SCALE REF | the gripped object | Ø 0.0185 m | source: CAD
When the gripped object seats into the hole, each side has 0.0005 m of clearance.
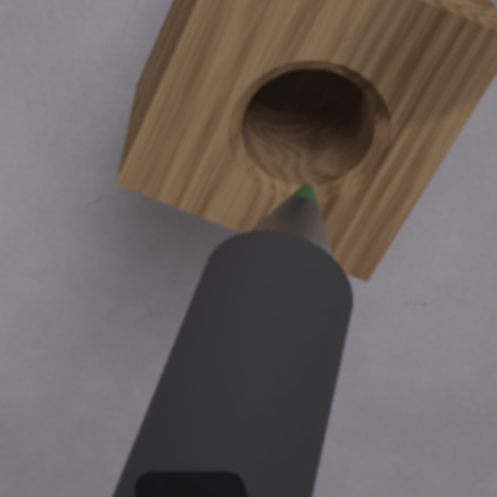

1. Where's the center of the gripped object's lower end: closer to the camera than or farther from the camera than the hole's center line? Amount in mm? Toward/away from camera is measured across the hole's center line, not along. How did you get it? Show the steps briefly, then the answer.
Leading end at (307, 189), hole at (308, 134)
Gap along the axis ≈ 10.0 mm
Pushed straight in, it lands at (303, 158)
Its miss has a component of 22.9 px farther from the camera
Scale that way ≈ 6.03 px/mm
Offset = 22.9 / 6.03 = 3.8 mm
=> farther, 3.8 mm
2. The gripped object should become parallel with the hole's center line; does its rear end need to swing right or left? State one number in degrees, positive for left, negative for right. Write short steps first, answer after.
Leading end at (307, 189)
50 mm back along its center line: (226, 453)
If it were straight, that would be at (340, 427)
The difference has a component of 118.2 px left
At about 10.03 px/mm, that's 118.2 / 10.03 = 11.8 mm
Its rear end leans asin(11.8 / 50) = 14° that way, so its leading end points right
=> -14
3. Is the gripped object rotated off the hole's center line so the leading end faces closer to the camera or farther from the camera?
closer
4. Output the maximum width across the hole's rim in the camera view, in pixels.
136 px
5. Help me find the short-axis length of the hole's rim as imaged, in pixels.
118 px
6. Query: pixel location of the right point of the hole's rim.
(376, 124)
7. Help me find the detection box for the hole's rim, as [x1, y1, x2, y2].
[241, 73, 377, 192]
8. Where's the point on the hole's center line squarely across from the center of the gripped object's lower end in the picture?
(313, 164)
